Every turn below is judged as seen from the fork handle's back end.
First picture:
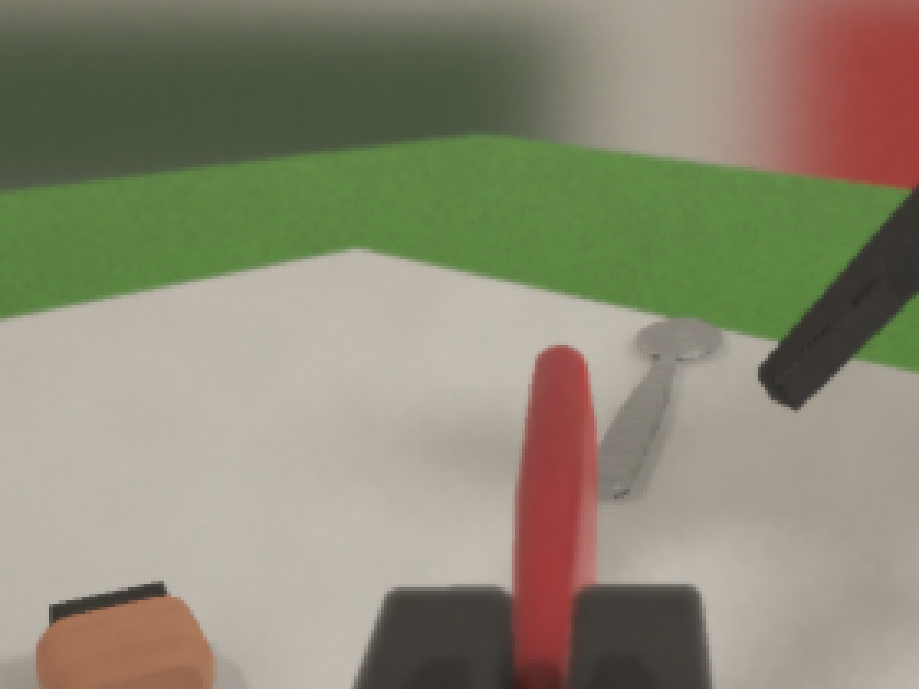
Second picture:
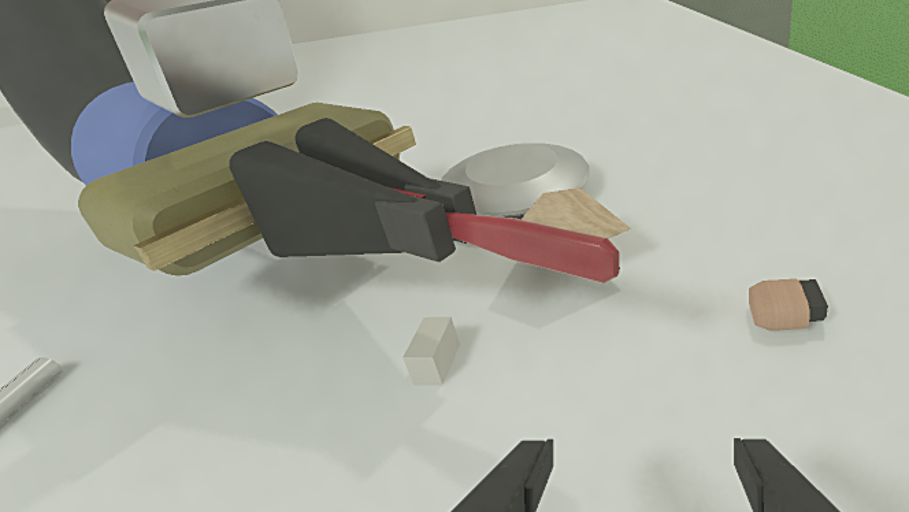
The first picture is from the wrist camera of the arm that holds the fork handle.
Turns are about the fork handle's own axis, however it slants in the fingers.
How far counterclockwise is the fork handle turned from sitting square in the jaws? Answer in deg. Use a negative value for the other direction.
7
